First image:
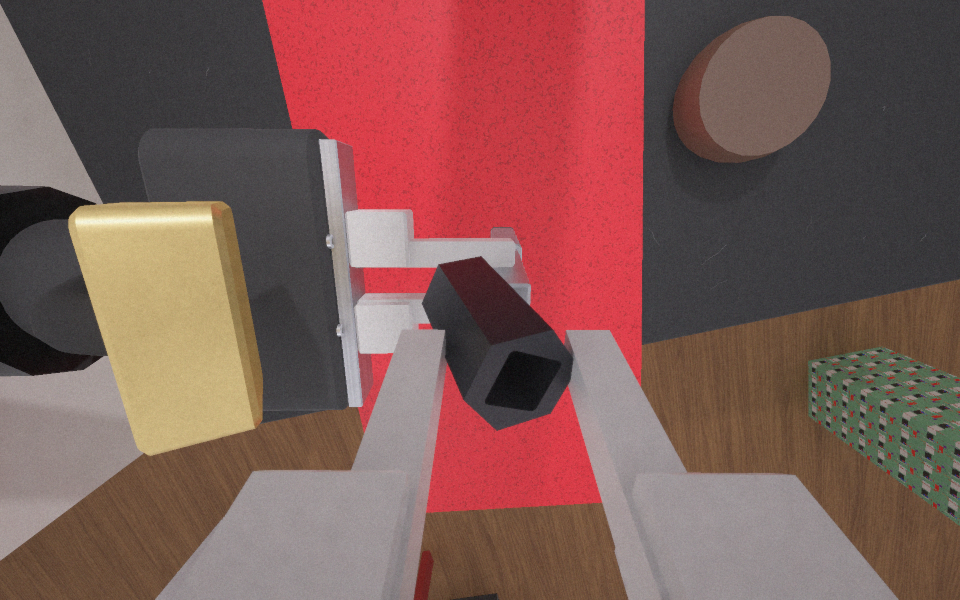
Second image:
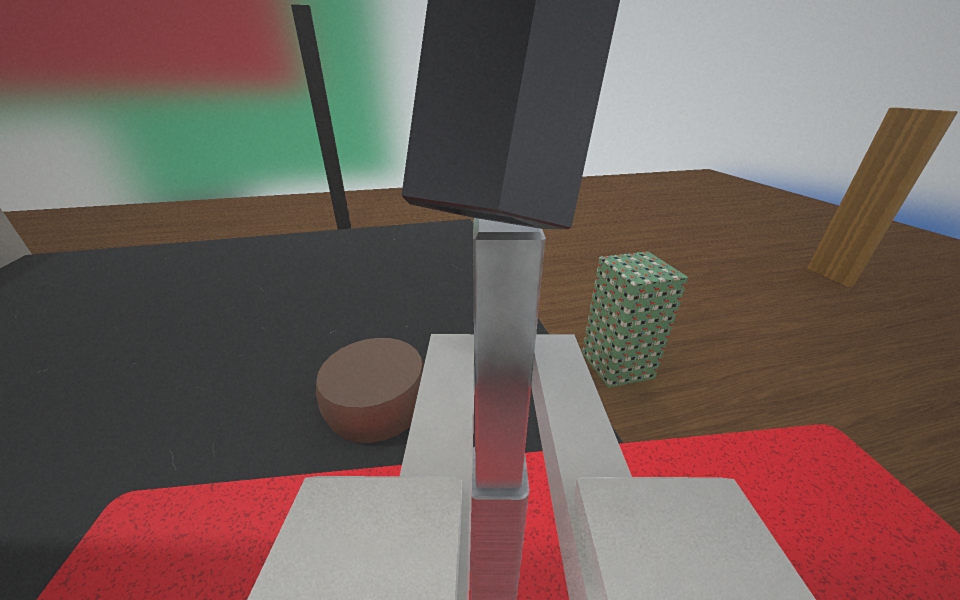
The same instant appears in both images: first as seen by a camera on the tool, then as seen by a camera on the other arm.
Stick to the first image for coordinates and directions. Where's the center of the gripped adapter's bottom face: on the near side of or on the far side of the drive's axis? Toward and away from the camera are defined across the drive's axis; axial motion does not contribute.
Near side

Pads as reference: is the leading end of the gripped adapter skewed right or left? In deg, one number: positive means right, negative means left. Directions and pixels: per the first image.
-19

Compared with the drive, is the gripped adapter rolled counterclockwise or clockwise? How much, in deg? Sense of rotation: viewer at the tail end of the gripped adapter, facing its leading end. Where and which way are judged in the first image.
24 deg clockwise

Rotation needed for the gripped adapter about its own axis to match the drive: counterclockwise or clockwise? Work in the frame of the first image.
Counterclockwise

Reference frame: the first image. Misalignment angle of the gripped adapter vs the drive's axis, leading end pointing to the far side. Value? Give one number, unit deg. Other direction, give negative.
-9

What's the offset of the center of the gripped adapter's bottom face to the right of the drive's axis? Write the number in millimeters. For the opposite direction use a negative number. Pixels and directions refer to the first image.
-14.8

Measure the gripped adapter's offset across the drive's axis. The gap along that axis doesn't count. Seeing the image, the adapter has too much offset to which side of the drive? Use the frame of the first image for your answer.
The left
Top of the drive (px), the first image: (510, 303)
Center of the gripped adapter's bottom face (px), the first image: (463, 293)
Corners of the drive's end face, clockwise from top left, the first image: (493, 287), (528, 287), (526, 319), (493, 319)
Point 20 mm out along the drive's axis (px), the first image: (513, 325)
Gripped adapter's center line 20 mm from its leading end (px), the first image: (485, 326)
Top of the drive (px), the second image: (507, 221)
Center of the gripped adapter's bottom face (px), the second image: (482, 215)
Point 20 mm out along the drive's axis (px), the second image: (512, 99)
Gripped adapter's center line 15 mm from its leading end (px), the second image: (501, 105)
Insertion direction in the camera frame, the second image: [0.00, 0.85, 0.52]
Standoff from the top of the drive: 6.0 mm
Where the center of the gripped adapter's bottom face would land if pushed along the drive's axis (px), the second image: (482, 254)
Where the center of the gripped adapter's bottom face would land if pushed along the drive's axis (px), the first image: (464, 288)
